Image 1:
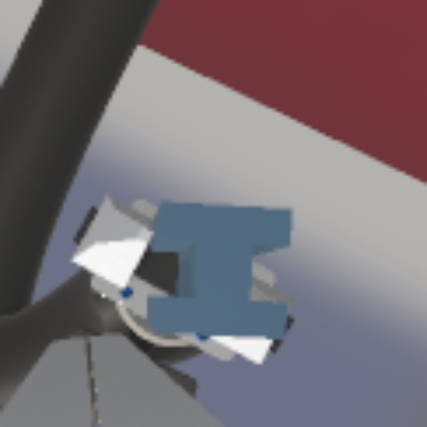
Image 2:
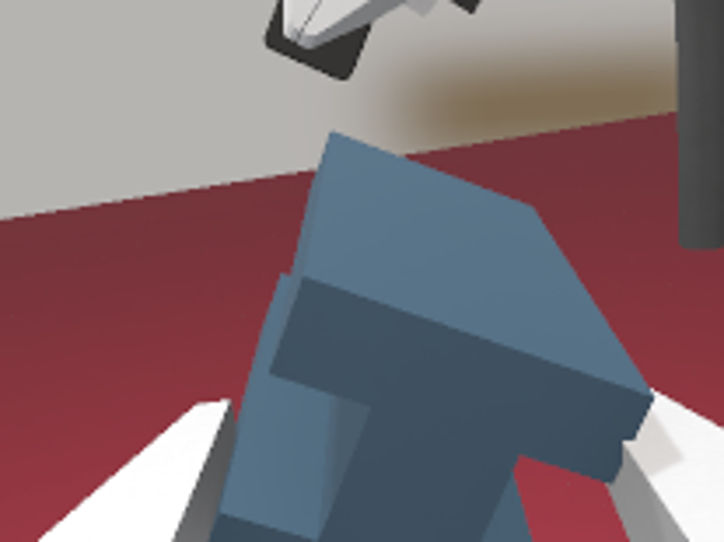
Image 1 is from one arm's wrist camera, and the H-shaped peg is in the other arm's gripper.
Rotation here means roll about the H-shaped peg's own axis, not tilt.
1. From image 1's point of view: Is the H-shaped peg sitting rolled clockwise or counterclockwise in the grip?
Counterclockwise
